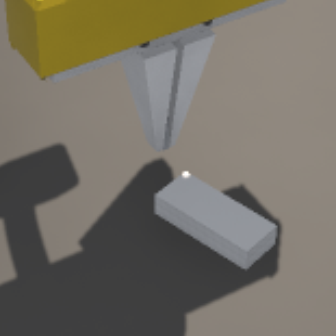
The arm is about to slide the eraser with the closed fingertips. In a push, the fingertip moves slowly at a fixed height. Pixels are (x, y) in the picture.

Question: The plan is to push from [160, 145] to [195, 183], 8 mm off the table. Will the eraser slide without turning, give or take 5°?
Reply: Yes
